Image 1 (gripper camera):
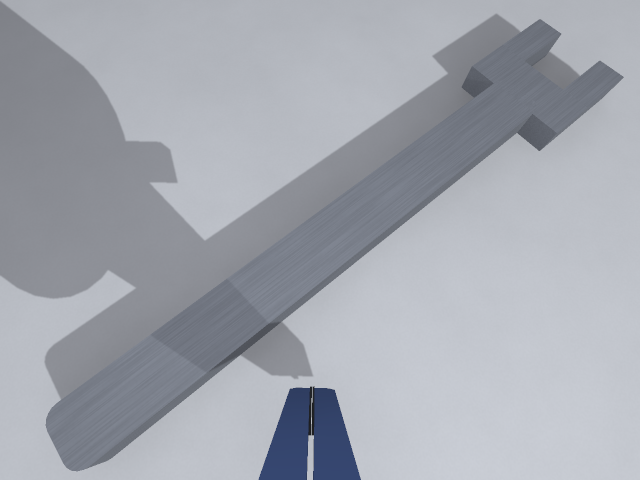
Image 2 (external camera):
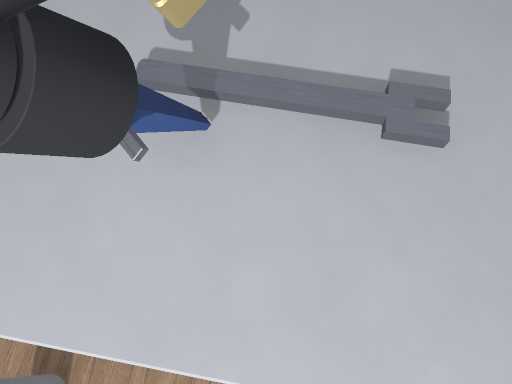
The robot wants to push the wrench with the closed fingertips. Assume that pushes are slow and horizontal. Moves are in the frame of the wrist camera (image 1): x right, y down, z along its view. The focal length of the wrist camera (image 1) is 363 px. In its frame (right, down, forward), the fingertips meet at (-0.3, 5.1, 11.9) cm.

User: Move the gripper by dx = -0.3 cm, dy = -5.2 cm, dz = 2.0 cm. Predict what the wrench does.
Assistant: It slides, and turns clockwise by about 10° (seen from above).

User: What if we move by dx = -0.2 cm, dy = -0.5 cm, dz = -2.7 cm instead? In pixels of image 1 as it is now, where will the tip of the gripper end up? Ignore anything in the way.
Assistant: (303, 419)

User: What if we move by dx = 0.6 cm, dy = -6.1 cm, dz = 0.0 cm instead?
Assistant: (329, 209)
